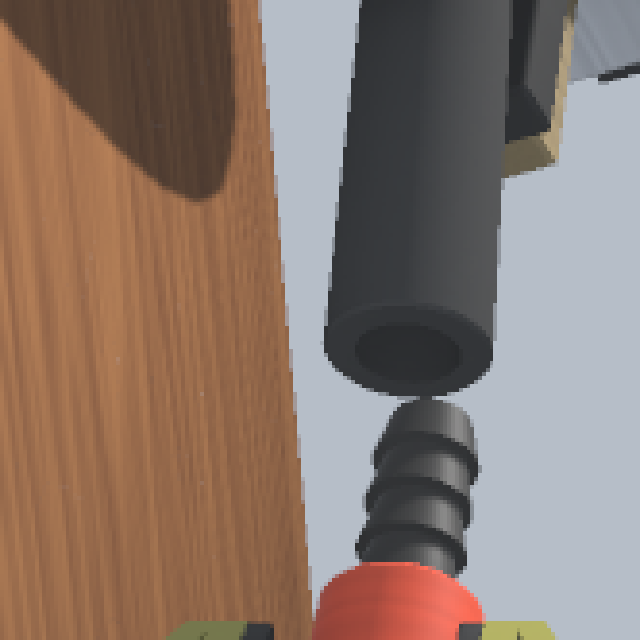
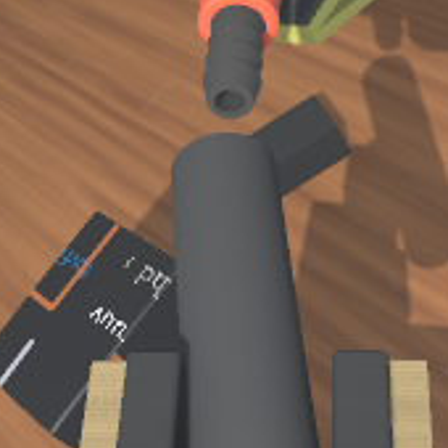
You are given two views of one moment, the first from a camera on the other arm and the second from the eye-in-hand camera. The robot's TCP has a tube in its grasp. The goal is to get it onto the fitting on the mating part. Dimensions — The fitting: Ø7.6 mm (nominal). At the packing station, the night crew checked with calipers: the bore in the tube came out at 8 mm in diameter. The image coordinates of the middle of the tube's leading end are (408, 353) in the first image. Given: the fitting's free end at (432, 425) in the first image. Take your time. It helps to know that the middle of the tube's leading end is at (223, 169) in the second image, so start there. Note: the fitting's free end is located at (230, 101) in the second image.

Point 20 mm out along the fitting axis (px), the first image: (465, 226)
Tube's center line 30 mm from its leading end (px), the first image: (432, 54)
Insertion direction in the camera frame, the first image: [-0.06, 0.78, -0.62]
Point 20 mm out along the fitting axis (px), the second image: (218, 224)
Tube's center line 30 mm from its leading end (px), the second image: (246, 381)
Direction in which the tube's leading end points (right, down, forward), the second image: [-0.15, -0.83, 0.54]
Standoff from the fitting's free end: 8.2 mm
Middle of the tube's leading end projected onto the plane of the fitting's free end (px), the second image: (228, 122)
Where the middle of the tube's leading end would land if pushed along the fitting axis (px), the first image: (392, 439)
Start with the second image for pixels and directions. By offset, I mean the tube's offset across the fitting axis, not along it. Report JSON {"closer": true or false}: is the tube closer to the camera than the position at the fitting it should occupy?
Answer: {"closer": false}
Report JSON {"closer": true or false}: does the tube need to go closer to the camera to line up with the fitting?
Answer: {"closer": true}
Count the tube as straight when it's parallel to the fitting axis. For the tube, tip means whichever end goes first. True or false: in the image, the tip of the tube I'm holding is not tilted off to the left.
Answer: False
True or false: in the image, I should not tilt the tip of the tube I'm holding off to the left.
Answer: True
